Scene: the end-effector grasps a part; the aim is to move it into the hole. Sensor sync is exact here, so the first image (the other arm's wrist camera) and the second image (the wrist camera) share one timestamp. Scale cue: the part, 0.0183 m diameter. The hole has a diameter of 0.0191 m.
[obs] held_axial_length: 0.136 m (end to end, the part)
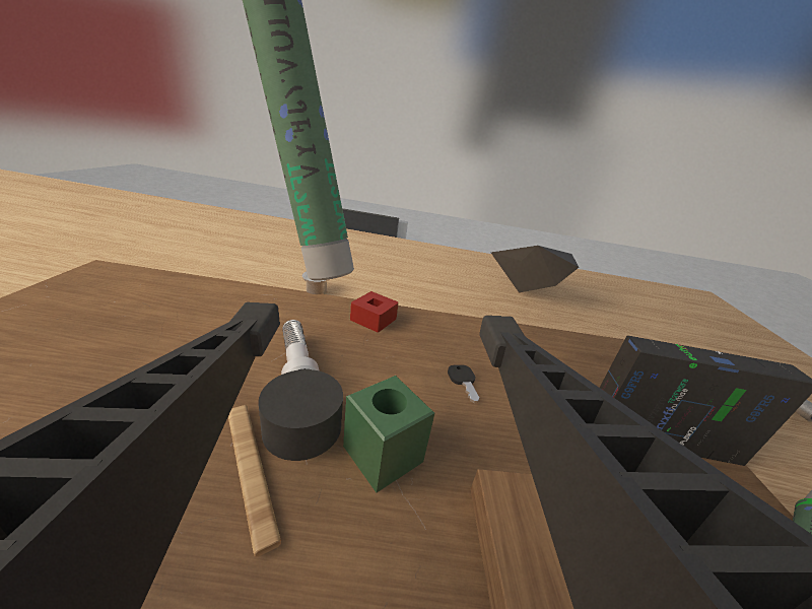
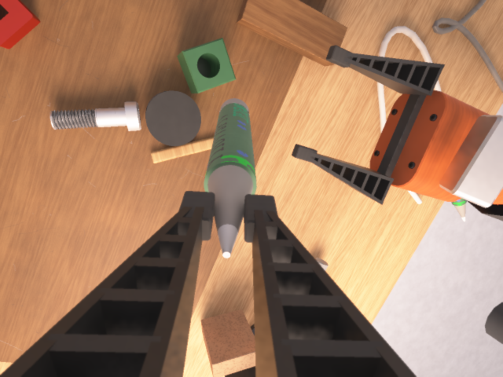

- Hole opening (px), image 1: (389, 401)
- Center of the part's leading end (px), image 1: (331, 275)
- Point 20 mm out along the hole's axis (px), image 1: (393, 372)
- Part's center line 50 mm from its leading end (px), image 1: (302, 139)
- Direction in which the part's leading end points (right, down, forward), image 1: [0.15, 0.95, 0.29]
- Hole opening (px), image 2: (208, 65)
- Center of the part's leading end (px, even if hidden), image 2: (234, 112)
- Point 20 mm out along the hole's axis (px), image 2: (213, 63)
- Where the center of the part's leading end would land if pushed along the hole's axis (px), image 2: (210, 107)
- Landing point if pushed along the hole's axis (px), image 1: (327, 411)
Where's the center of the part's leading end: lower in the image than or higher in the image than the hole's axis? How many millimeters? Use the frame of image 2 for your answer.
Lower, 33.0 mm
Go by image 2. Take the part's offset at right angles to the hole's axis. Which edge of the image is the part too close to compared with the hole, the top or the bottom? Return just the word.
bottom
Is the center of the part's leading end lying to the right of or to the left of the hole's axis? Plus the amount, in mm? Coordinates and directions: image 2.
Right, 0.4 mm
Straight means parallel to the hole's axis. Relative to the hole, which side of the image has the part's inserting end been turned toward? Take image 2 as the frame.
Right
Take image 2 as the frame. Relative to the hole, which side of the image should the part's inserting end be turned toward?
Left
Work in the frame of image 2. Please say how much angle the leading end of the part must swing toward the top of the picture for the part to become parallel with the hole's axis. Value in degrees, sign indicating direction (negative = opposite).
-10.8
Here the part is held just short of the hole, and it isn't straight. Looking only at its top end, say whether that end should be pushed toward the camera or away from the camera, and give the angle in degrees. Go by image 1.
Toward the camera, 12.6°
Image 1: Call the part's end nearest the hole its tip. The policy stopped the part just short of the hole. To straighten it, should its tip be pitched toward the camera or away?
Its tip should be pitched away from the camera.
